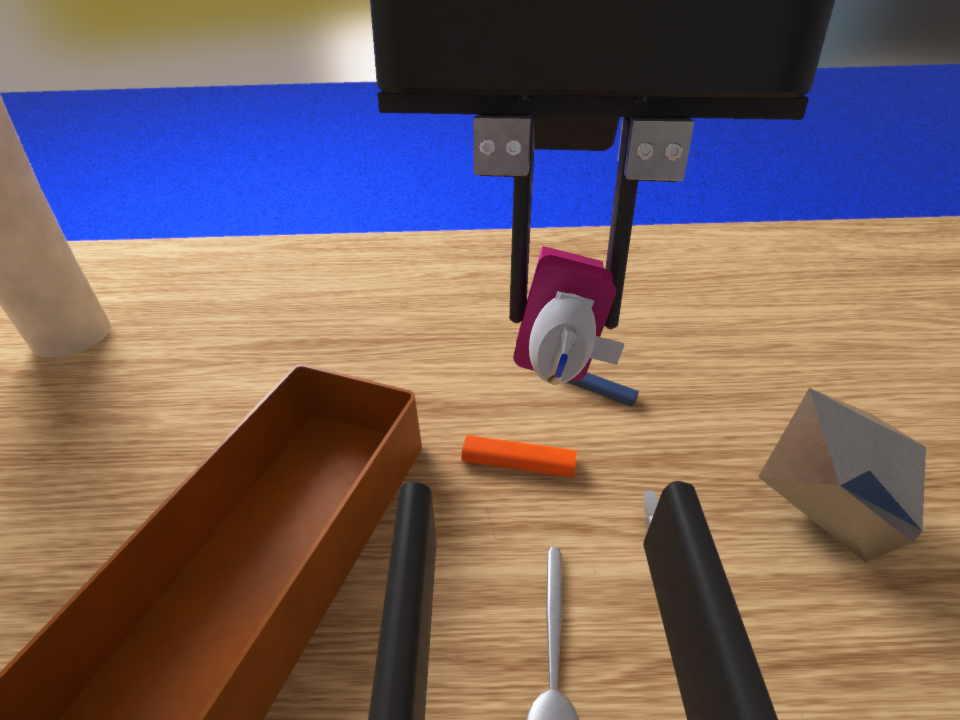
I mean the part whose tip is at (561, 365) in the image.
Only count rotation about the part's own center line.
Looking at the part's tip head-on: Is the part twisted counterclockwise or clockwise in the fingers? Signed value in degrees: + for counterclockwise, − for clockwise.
-12
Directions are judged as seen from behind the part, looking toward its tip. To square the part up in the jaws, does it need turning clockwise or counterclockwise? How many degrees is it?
12° clockwise
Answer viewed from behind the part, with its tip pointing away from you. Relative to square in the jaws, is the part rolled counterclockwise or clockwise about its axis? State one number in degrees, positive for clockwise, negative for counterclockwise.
-12
